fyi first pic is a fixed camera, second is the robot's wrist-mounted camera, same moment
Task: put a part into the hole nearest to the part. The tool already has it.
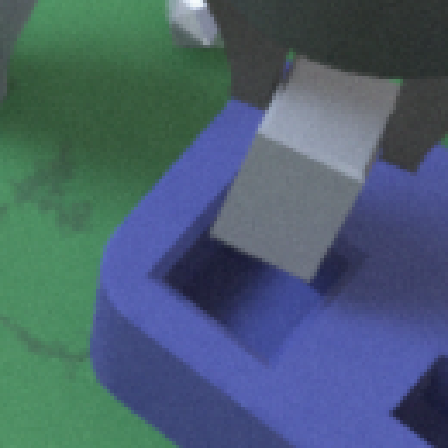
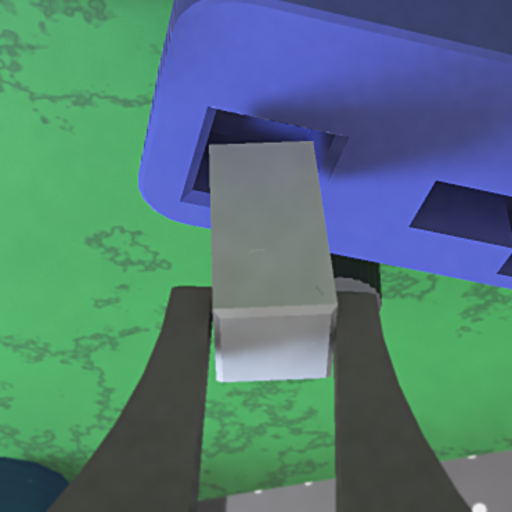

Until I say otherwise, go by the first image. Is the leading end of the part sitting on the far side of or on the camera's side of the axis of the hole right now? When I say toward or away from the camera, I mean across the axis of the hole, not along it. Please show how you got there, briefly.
The first image: tip at (279, 216), hole at (258, 266)
The second image: tip at (260, 176), hole at (260, 170)
Let g be the gap along the axis, d the offset away from the first image's camera, and s the offset to the right in the first image
s ≈ 1.4 mm
In the first image it looks 8.9 mm out along the axis: 0.44 g + 0.9 d = 8.9
In the second image it looks 1.1 mm out along the axis: 0.72 g - 0.68 d - 0.15 s = 1.1
Solving: g = 7.6 mm, d = 6.2 mm
Answer: far side
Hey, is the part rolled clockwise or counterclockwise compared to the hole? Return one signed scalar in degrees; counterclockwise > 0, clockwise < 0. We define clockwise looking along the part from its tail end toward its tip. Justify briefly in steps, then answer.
Across its tip, its midline runs from (235, 195) to (323, 237)
Matched to the hole, that would run from (241, 186) to (317, 247)
So it's rolled about 15° counterclockwise
Answer: 15
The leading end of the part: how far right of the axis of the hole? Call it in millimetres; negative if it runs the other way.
1.4
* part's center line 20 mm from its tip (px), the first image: (307, 161)
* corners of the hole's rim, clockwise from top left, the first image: (246, 179), (354, 258), (269, 355), (161, 274)
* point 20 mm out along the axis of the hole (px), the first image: (271, 213)
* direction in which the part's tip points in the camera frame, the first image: [-0.10, 0.28, 0.95]
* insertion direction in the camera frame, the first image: [0.00, 0.28, 0.96]
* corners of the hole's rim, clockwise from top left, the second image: (216, 116), (335, 141), (301, 219), (191, 197)
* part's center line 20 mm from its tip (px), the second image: (267, 258)
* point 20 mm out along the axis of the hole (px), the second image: (256, 250)
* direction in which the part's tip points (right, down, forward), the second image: [-0.04, -0.67, 0.74]
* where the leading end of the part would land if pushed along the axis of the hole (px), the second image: (262, 147)
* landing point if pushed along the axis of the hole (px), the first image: (274, 236)
